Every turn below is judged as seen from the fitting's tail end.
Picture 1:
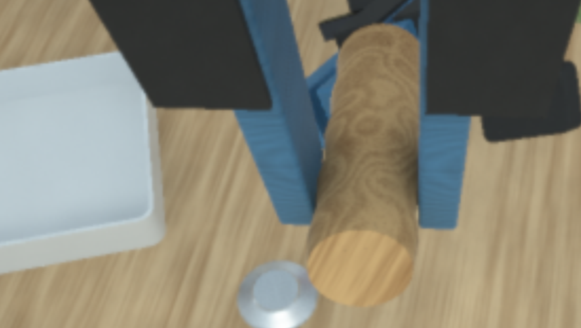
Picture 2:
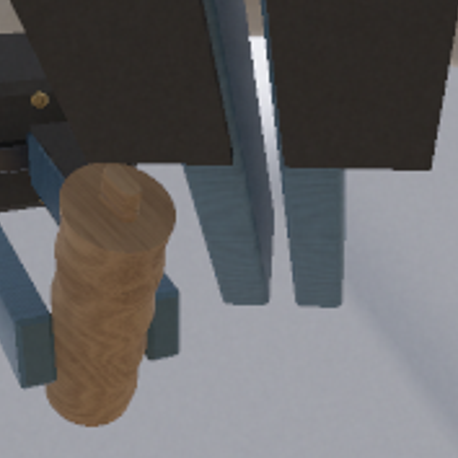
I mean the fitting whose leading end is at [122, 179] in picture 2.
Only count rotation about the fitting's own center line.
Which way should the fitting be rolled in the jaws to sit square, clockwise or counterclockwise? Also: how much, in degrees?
counterclockwise, 22.3°
